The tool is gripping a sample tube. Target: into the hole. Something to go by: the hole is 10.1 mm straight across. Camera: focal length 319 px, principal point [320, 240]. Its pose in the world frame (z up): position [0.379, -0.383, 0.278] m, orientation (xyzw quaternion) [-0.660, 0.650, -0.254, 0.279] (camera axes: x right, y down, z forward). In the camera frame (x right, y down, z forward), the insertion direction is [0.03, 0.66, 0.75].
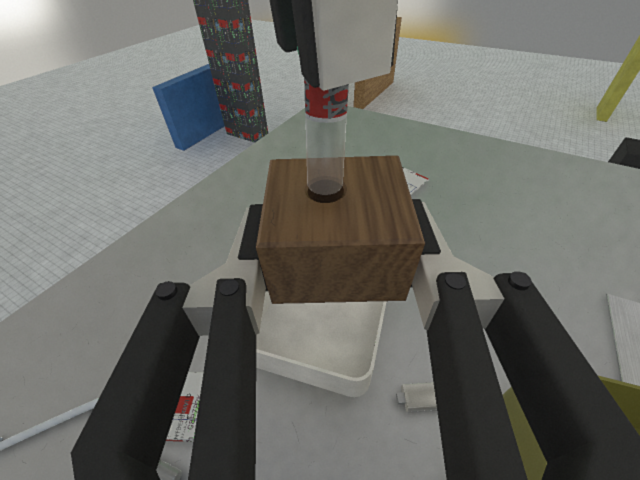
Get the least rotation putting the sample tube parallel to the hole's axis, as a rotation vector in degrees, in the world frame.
[-2, -8, 0]

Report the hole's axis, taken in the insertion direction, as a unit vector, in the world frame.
[0.05, 0.00, -1.00]

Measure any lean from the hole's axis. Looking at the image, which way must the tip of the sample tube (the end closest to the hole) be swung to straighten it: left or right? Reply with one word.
right

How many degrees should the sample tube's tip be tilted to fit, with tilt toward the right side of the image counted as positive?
2.0°

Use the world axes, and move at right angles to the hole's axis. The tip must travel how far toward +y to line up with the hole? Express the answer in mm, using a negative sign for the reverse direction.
-0.1

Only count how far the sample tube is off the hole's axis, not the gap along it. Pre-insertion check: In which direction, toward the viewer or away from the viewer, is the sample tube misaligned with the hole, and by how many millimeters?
Toward the viewer, 1.8 mm

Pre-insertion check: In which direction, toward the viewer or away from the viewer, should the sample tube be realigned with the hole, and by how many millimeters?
Away from the viewer, 1.8 mm

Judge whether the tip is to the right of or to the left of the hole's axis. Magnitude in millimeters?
0.2 mm left

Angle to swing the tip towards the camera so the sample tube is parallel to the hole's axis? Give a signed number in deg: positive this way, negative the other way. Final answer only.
-7.7

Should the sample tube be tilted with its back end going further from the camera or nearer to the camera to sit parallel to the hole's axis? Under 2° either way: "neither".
nearer

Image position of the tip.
[325, 186]

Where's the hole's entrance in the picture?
[325, 188]

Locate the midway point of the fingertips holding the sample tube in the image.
[329, 54]

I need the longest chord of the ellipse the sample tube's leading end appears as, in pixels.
32

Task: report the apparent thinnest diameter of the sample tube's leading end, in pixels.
17

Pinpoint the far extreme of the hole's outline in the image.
[325, 177]

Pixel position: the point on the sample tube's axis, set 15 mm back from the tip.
[325, 131]

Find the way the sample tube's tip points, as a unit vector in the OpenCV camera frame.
[0.00, 0.75, 0.66]

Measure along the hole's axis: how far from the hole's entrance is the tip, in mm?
2.4 mm

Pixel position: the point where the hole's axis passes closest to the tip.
[325, 181]
